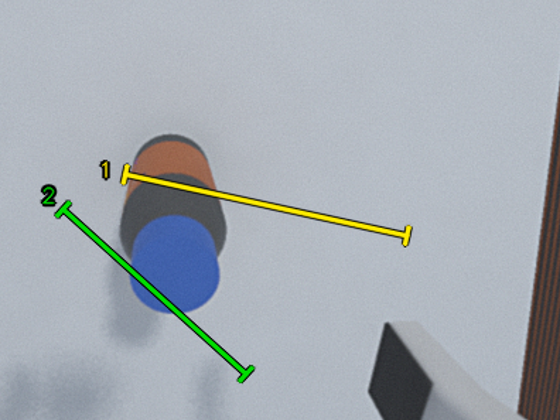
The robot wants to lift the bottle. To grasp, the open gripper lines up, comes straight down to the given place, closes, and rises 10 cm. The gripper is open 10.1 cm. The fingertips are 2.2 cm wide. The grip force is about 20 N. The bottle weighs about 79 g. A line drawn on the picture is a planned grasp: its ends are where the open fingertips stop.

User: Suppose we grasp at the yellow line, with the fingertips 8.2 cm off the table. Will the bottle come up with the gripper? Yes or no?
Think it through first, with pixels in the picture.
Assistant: Open fingertips: (125, 174) and (406, 235)
Way in: clear.
The fingers overlap it by 2.2 cm from their tips.
They only catch its edge, so the first finger pushes it aside.
Answer: No
